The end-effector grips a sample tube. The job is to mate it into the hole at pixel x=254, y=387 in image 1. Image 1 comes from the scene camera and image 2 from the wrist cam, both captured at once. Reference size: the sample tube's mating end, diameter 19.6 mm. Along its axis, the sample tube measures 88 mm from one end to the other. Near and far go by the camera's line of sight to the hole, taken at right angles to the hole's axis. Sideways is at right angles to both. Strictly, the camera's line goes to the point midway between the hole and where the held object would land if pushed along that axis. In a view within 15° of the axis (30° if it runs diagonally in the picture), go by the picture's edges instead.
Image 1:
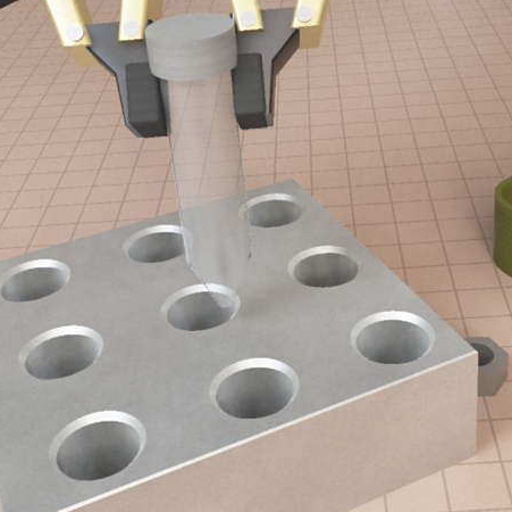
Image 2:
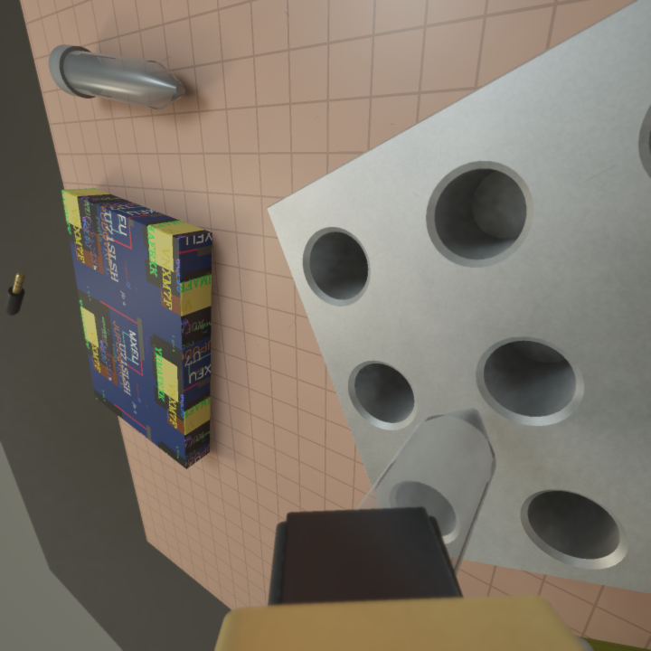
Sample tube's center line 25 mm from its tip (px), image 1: (216, 232)
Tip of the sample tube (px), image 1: (225, 302)
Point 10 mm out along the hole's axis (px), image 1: (250, 358)
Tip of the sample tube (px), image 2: (471, 415)
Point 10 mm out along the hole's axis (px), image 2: (366, 410)

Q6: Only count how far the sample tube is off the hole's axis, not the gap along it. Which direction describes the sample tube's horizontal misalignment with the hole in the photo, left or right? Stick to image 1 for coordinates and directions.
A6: Left
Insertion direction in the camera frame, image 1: [0.07, 0.89, 0.46]
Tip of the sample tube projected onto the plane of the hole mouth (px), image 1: (228, 324)
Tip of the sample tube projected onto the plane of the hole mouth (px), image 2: (479, 401)
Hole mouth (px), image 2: (380, 395)

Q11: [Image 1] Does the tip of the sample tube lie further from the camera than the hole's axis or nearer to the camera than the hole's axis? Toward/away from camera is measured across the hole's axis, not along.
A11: Further
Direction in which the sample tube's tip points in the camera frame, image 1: [0.07, 0.89, 0.46]
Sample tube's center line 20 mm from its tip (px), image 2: (448, 458)

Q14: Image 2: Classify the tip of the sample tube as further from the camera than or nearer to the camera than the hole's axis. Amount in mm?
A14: 20.9 mm nearer

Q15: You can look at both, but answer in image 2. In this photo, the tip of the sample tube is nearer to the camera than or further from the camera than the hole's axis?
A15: Nearer
